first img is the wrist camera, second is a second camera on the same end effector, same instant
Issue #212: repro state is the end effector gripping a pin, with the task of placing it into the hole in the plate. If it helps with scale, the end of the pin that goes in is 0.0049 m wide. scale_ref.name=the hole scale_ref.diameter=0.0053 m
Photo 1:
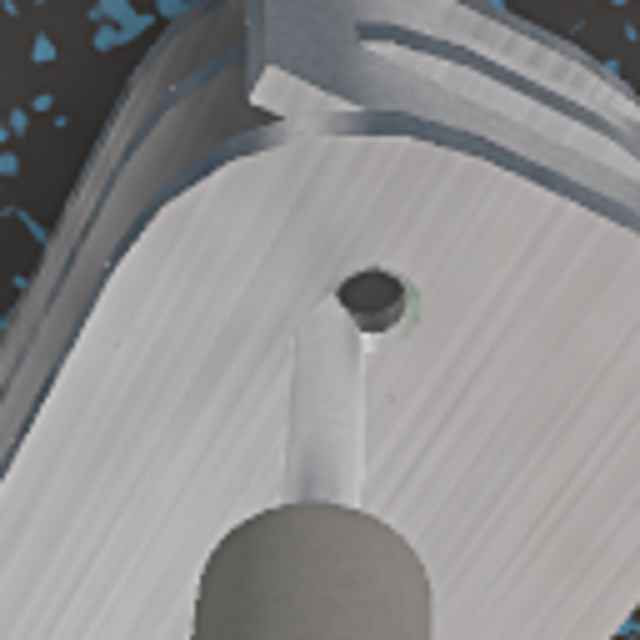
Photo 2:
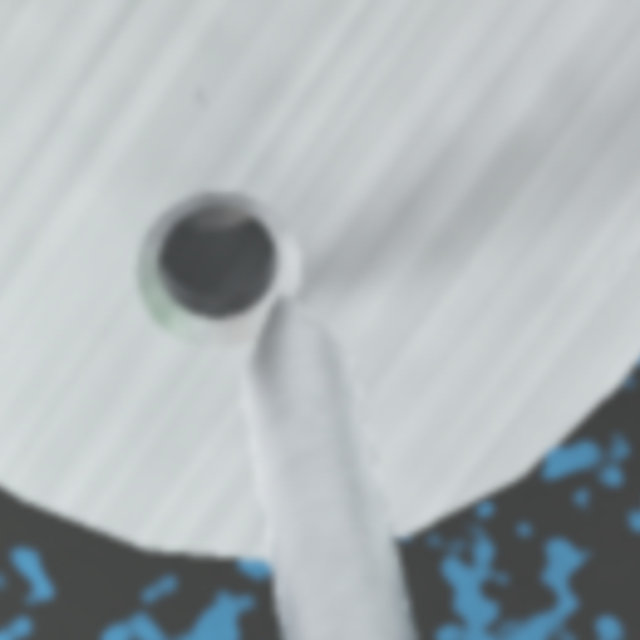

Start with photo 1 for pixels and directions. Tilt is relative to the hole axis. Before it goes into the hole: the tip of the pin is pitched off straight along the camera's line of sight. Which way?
Away from the lens
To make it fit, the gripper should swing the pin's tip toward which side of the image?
Left
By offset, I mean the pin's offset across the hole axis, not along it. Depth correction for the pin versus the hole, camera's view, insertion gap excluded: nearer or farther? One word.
farther
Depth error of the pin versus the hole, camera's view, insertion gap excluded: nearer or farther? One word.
nearer
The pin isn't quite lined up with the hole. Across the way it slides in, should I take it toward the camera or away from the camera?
away
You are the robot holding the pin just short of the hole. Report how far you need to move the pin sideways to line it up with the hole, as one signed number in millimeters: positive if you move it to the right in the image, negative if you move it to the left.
+2.8 mm
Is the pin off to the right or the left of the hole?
It's off to the left.
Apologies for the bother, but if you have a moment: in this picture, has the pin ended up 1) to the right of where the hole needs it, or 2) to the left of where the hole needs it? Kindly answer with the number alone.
2
